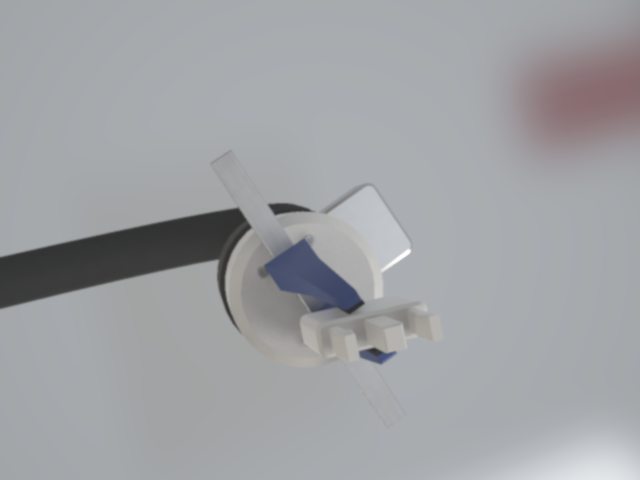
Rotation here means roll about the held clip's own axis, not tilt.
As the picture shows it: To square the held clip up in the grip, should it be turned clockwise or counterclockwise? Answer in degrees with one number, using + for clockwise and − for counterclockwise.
-22.8
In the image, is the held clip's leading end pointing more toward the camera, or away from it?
toward
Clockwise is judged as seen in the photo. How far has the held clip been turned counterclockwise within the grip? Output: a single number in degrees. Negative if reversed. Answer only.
-22.8
